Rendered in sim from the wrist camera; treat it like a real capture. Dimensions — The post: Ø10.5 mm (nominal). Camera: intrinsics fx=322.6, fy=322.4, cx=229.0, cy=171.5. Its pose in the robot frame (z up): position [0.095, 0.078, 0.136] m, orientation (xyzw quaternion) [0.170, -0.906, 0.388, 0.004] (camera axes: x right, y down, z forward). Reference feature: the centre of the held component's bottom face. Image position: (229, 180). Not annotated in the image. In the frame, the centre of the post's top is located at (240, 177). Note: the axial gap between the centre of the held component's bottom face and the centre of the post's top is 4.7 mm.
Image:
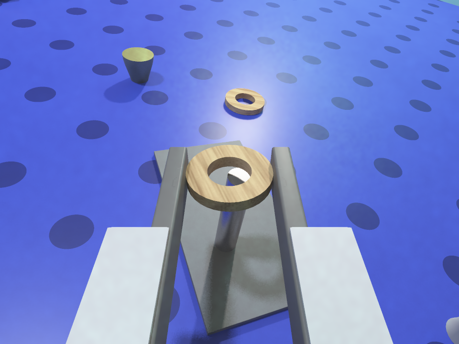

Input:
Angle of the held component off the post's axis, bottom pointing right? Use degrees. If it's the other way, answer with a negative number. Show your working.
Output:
Bottom at (229, 180)
10 mm back along its center line: (229, 158)
If it were straight, that would be at (233, 160)
The difference has a component of 4.4 px left
At about 2.96 px/mm, that's 4.4 / 2.96 = 1.5 mm
Its top leans asin(1.5 / 10) = 9° that way, so its bottom points right
Final answer: 9
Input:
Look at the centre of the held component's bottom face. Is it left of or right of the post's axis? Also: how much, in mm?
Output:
3.9 mm left
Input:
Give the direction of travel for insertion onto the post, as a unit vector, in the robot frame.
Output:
[0.00, 0.00, -1.00]
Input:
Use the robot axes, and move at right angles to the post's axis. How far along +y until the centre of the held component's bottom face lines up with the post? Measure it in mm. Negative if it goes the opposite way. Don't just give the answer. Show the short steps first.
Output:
Move right ≈ 3.9 mm, along [-0.99, -0.14, 0.00]
Move farther from the camera ≈ 7.5 mm, along [0.14, -0.99, 0.00]
y: 3.9 × -0.14 + 7.5 × -0.99 = -8.0 mm
Final answer: -8.0
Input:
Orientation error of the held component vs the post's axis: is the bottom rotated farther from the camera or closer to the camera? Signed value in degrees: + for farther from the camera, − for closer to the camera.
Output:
-2
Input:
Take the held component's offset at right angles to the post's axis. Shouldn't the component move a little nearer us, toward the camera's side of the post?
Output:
No
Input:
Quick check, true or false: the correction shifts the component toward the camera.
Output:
False
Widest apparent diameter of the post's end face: 27 px
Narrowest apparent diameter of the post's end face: 19 px
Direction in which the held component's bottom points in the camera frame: [0.00, 0.75, 0.66]
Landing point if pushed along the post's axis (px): (227, 189)
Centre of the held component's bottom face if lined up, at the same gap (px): (243, 168)
